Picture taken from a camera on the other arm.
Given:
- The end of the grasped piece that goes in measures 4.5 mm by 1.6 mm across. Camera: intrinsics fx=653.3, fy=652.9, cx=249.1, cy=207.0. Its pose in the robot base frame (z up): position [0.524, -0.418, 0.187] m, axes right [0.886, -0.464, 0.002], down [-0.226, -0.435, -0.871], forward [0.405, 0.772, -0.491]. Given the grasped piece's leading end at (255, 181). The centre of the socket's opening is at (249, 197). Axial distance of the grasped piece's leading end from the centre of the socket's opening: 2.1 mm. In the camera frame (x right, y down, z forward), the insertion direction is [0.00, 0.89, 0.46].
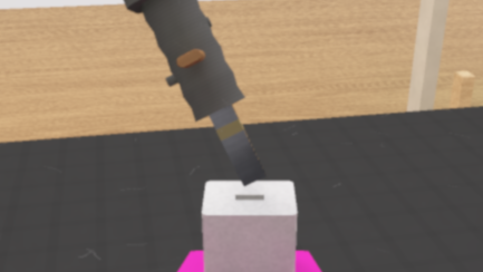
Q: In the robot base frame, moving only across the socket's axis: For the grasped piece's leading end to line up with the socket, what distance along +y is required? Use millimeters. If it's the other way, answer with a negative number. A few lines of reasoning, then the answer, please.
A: Move right ≈ -1.0 mm, along [0.88, -0.47, 0.00]
Move farther from the camera ≈ -2.4 mm, along [0.47, 0.88, -0.03]
y: -1.0 × -0.47 + -2.4 × 0.88 = -1.6 mm
=> -1.6
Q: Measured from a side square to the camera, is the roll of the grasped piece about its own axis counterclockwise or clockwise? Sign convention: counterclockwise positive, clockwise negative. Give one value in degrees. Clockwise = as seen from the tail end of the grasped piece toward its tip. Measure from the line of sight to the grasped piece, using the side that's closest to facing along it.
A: -7
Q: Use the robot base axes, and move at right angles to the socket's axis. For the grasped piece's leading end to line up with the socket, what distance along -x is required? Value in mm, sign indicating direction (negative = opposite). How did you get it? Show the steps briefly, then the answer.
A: Move right ≈ -1.0 mm, along [0.88, -0.47, 0.00]
Move farther from the camera ≈ -2.4 mm, along [0.47, 0.88, -0.03]
x: -1.0 × 0.88 + -2.4 × 0.47 = -2.0 mm
=> 2.0
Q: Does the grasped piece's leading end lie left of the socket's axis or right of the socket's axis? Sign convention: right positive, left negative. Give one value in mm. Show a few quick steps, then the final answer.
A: Tip at (255, 181), socket at (249, 197)
Gap along the axis ≈ 2.1 mm
Pushed straight in, it lands at (255, 191)
Its miss has a component of 5.7 px right
Scale that way ≈ 5.54 px/mm
Offset = 5.7 / 5.54 = 1.0 mm
=> 1.0
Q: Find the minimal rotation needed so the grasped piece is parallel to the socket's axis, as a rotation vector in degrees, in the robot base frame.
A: [28, 15, -1]
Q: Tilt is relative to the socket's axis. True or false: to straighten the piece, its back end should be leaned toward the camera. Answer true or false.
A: true
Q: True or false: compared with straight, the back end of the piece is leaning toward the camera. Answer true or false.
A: false
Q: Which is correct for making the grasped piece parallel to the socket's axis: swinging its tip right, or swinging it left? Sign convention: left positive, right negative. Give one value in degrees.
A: 26
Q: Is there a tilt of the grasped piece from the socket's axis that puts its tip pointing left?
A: No
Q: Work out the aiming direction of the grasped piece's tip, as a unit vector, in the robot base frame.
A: [0.24, -0.48, -0.84]
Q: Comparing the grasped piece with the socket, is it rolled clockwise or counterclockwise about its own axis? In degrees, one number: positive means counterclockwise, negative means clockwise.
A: 0
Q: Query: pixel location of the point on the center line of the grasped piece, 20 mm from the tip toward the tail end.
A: (205, 79)
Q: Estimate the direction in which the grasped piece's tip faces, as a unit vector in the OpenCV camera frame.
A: [0.44, 0.89, 0.14]
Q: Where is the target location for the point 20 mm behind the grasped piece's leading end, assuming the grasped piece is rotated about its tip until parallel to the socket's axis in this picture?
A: (255, 72)
